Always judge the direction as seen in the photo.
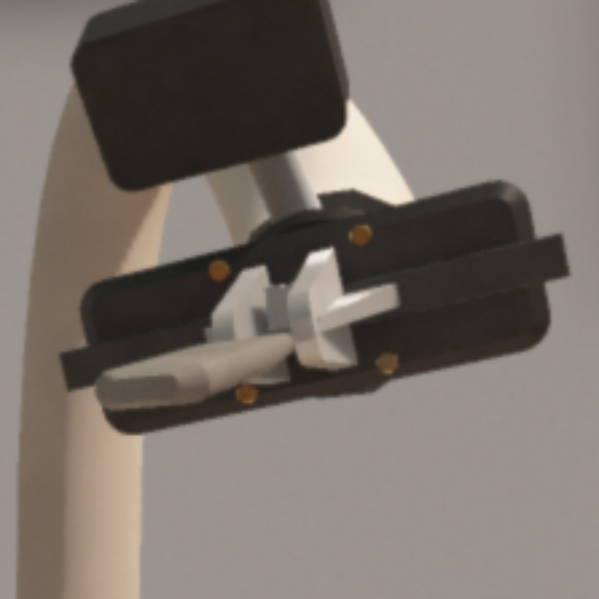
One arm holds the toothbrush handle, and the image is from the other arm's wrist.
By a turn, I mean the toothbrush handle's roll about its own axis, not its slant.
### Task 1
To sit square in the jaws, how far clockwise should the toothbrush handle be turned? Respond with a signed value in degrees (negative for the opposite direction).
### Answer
-7

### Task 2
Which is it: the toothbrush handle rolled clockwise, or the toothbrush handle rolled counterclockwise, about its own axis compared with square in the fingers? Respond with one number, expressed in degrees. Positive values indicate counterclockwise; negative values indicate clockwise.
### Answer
-7
